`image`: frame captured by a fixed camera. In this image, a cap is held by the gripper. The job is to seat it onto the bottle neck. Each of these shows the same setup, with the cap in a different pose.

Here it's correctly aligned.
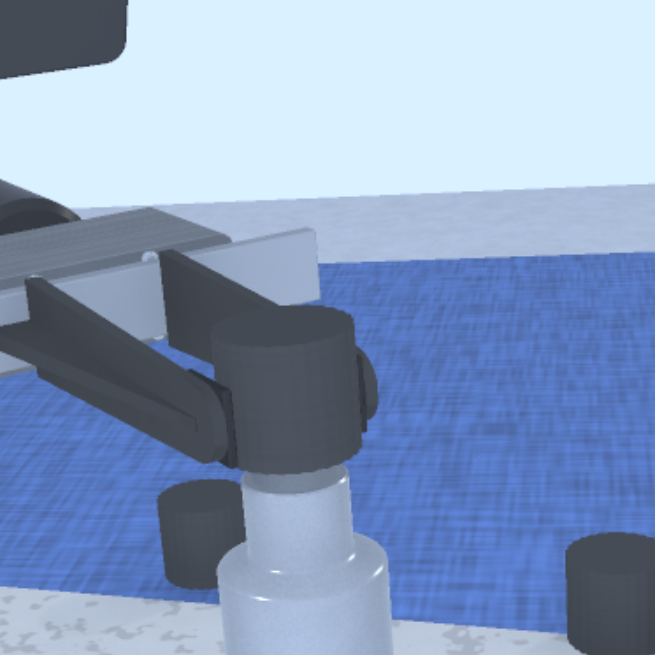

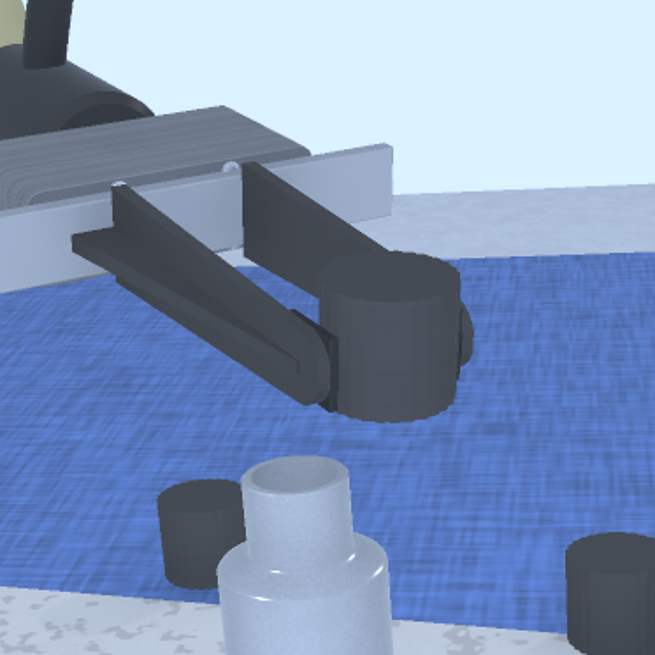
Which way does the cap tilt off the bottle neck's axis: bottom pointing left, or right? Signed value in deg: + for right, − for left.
-4

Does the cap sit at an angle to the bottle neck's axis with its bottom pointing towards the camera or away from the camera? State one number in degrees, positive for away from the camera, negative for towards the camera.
7

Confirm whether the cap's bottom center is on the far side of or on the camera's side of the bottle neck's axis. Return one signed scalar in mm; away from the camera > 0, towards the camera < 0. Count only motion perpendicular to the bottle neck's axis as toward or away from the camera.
13.3
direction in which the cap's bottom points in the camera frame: [0.01, 0.89, 0.45]

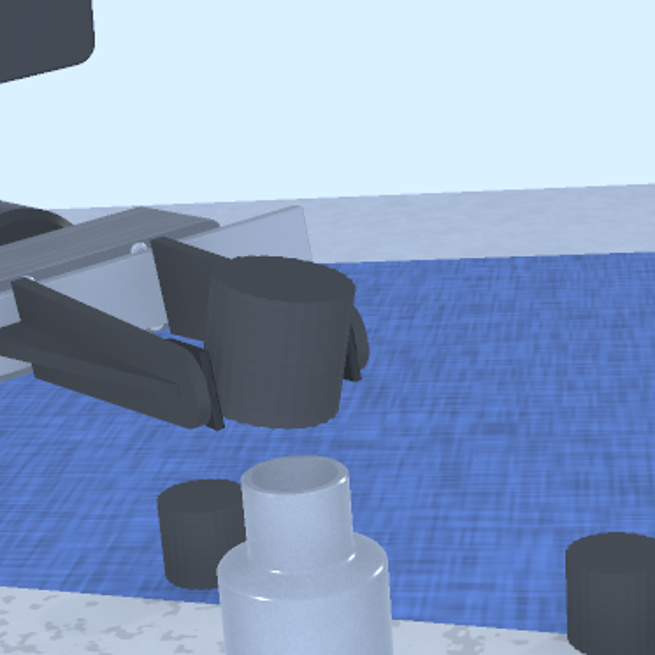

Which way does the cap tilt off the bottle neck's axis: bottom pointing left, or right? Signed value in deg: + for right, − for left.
-11

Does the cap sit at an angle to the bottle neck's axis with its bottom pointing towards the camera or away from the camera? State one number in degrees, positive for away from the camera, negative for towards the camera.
4

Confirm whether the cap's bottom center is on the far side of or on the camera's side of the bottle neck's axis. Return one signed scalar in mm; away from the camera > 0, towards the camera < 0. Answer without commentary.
3.5
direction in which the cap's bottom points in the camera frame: [-0.12, 0.91, 0.39]

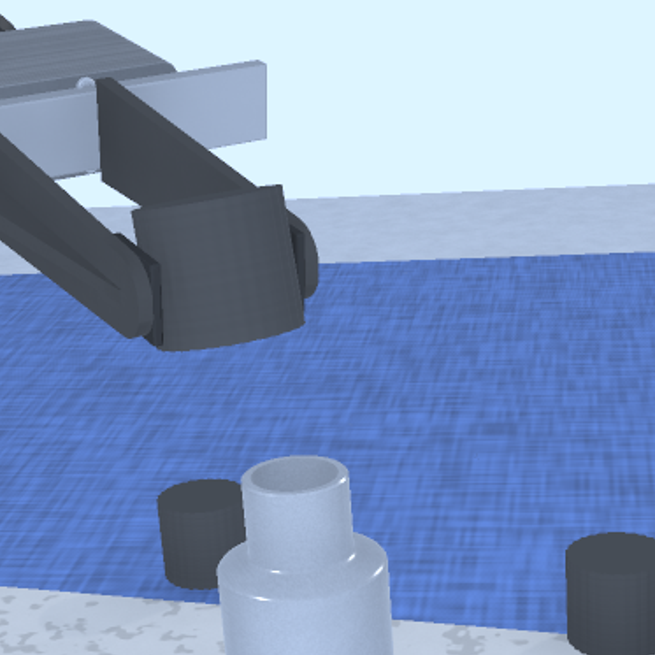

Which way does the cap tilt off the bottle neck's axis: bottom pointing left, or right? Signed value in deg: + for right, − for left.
5

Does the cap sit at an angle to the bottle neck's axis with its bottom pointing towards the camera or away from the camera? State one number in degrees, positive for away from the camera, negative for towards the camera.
-9

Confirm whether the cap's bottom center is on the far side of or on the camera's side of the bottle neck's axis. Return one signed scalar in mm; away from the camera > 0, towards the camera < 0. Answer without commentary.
-15.8
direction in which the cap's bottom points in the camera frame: [0.17, 0.97, 0.19]

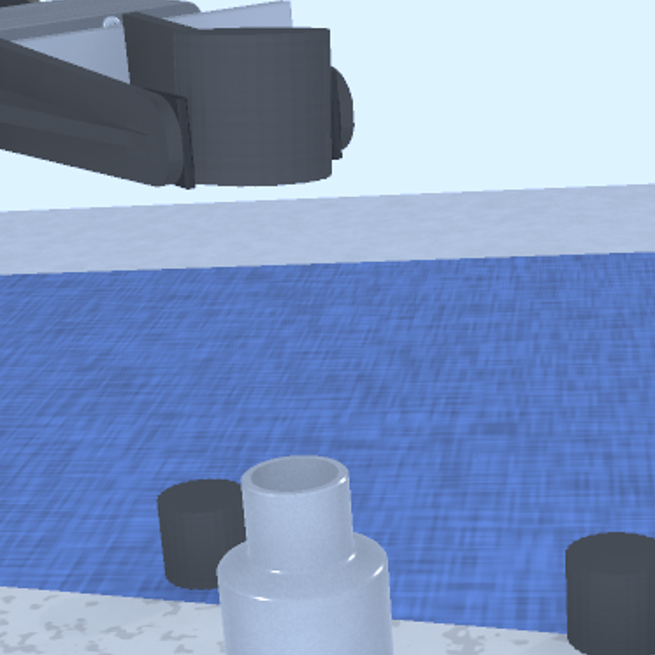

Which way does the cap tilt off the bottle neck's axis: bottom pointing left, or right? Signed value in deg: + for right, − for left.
-4

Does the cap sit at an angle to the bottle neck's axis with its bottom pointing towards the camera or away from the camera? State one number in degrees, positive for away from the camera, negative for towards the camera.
-4

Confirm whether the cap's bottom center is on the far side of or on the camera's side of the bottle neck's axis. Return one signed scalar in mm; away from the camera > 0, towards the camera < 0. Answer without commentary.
-11.0
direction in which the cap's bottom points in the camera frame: [0.02, 0.96, 0.28]

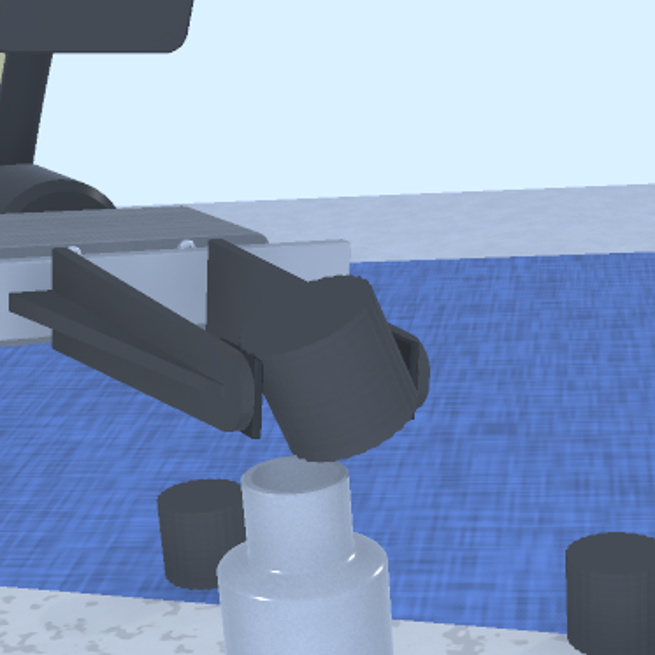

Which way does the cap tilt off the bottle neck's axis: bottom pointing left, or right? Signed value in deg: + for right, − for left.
18

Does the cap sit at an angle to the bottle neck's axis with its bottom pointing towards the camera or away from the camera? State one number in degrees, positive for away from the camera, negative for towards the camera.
10

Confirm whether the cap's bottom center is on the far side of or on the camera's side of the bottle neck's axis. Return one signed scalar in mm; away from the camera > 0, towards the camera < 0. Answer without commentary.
4.7
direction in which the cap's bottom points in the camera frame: [0.39, 0.80, 0.46]

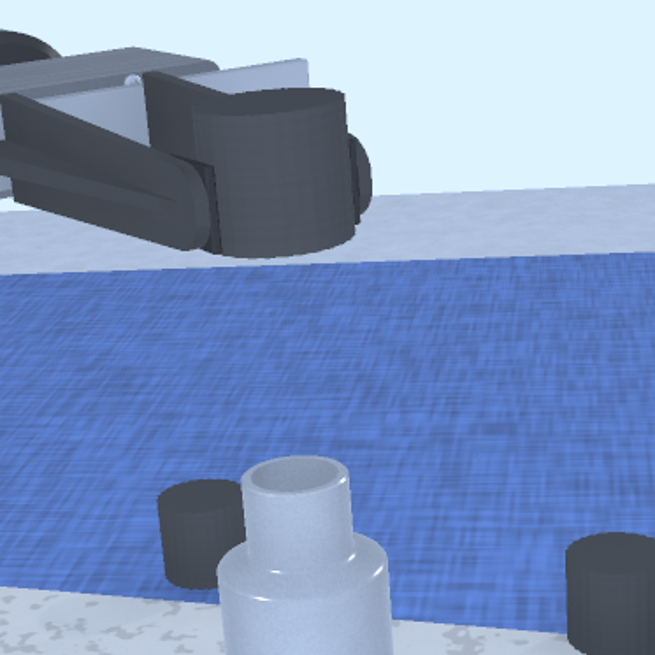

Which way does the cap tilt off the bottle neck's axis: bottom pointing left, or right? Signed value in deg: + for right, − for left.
1

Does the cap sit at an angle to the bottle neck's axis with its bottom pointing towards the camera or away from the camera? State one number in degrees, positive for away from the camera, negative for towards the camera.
0

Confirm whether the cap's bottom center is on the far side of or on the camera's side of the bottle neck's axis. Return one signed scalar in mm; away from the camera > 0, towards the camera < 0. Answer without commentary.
-6.3
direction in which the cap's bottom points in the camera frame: [0.09, 0.93, 0.35]
